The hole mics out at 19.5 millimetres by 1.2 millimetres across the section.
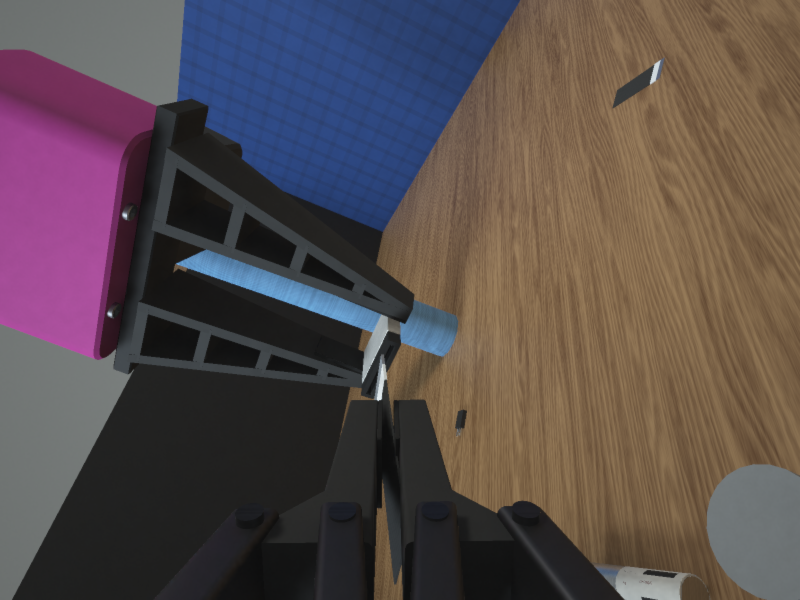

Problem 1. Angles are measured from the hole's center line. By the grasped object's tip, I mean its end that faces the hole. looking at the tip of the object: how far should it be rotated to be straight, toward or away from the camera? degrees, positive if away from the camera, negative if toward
+5°

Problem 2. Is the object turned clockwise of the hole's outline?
No.

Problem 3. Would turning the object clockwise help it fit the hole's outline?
Yes.

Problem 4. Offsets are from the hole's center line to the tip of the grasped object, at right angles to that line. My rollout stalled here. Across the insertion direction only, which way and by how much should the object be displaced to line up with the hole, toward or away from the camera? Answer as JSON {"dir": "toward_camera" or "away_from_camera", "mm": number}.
{"dir": "away_from_camera", "mm": 0.8}

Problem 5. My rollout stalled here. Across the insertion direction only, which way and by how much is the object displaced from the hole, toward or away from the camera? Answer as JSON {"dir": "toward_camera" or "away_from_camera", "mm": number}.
{"dir": "toward_camera", "mm": 0.8}

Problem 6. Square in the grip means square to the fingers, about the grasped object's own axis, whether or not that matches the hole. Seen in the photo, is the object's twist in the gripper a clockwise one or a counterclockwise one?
It's a clockwise twist.

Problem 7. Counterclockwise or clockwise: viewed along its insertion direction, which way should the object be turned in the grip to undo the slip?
It should be turned counterclockwise in the grip.

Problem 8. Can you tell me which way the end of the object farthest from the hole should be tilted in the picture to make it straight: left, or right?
Left

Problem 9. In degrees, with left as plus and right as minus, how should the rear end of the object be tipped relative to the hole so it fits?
+6°
